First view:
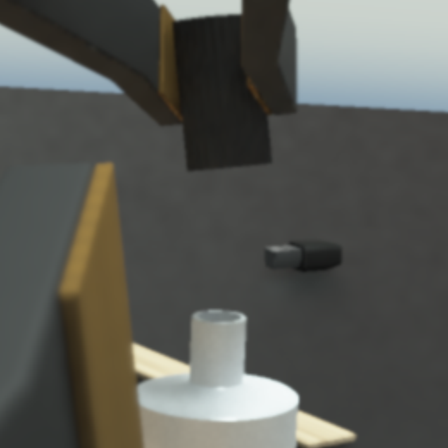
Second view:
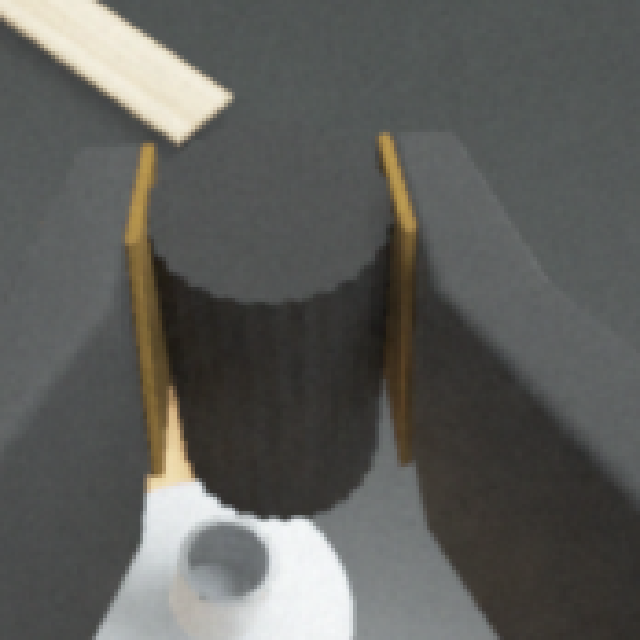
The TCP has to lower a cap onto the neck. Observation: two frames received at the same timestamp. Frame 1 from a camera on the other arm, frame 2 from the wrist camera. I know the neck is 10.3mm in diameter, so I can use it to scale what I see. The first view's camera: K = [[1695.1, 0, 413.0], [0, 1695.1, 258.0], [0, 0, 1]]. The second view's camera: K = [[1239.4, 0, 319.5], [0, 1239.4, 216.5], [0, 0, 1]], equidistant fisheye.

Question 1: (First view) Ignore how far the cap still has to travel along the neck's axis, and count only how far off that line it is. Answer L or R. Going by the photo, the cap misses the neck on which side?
R

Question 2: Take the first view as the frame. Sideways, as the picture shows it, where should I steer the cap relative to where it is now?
Further left

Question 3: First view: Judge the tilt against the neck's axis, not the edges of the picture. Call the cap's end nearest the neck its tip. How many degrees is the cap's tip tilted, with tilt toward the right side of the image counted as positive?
8°

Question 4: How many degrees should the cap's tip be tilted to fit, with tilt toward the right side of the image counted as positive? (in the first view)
-8°

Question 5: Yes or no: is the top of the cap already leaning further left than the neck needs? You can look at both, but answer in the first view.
yes

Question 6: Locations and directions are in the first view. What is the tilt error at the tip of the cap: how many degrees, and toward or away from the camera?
8° toward the camera

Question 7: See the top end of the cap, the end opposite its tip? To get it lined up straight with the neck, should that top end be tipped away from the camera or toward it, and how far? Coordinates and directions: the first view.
Toward the camera, 8 degrees.

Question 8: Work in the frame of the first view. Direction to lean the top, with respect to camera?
Toward the camera.
